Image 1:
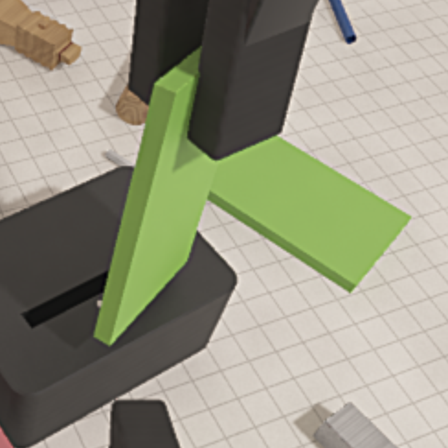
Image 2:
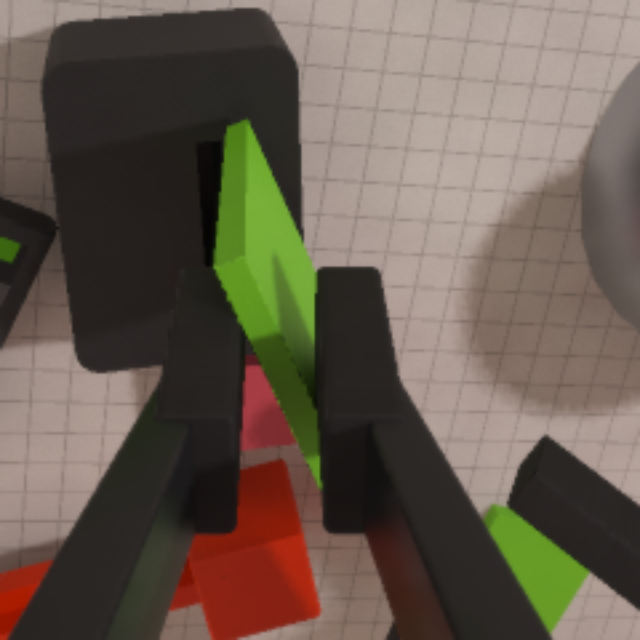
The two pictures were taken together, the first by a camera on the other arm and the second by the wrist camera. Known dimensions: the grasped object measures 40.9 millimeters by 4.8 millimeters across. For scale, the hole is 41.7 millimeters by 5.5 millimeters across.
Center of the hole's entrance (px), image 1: [88, 289]
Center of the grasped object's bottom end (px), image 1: [142, 297]
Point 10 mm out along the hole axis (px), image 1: [94, 268]
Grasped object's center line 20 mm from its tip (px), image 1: [158, 242]
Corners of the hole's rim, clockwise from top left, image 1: [20, 313], [142, 253], [153, 266], [31, 328]
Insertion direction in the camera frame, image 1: [-0.06, 0.58, 0.81]
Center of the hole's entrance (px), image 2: [214, 227]
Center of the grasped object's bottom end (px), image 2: [275, 207]
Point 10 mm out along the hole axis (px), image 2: [218, 249]
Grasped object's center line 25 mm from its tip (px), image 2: [277, 252]
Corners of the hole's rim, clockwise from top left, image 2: [195, 142], [221, 140], [231, 307], [208, 309]
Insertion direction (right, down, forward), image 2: [-0.15, -0.36, 0.92]
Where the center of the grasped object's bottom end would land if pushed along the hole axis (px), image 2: [270, 193]
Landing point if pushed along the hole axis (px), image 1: [137, 312]

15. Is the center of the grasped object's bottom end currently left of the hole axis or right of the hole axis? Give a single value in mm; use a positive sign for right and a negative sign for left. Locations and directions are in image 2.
14

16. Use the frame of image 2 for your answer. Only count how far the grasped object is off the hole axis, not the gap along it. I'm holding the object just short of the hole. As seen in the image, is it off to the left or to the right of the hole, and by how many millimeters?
To the right, 14 mm

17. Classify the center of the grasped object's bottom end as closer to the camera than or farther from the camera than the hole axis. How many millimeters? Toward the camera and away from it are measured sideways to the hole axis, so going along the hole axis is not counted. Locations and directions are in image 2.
5 mm closer

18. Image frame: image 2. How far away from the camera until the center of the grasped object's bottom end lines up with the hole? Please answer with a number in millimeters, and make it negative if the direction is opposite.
5

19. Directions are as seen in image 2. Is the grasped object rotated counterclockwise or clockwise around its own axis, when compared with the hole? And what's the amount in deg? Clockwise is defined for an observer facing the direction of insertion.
20° counterclockwise

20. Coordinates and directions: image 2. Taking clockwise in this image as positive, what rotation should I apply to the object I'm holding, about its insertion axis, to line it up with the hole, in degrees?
+20°

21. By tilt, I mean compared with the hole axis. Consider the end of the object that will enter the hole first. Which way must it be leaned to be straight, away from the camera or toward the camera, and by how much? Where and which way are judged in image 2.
Toward the camera, 7°

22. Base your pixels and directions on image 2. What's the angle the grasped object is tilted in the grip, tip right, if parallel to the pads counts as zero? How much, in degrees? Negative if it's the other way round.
-1

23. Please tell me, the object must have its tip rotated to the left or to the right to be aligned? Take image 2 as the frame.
To the left.

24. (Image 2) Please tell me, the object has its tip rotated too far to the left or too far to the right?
Too far to the right.

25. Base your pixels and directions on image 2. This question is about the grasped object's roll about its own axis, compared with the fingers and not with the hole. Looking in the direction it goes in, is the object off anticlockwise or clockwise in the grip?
anticlockwise
